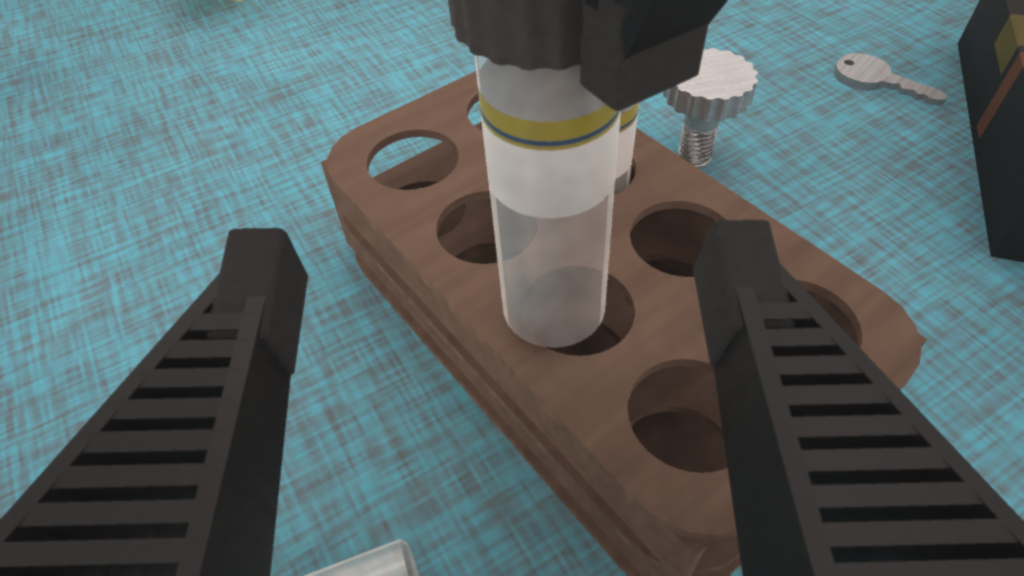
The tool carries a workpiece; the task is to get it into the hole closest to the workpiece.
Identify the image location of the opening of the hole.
(577,308)
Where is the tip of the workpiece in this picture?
(553,307)
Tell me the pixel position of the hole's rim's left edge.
(521,306)
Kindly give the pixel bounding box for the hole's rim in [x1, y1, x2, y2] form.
[521, 266, 634, 355]
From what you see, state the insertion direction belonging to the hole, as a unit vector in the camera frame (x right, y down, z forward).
[0.04, 0.63, 0.77]
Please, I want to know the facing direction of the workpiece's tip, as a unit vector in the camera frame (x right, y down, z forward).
[0.06, 0.63, 0.78]
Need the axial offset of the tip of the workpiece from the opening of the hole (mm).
1 mm
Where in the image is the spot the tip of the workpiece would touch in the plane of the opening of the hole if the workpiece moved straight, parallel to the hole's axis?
(553,310)
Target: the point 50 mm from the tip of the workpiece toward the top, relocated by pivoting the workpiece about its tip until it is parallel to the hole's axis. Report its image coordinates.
(556,128)
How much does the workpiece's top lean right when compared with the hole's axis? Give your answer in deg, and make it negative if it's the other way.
-1.1
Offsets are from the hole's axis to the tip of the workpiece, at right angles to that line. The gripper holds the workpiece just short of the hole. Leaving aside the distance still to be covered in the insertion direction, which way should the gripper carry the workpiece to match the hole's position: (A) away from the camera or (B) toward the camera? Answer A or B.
A
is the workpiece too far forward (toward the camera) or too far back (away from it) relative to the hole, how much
too far forward, 1 mm
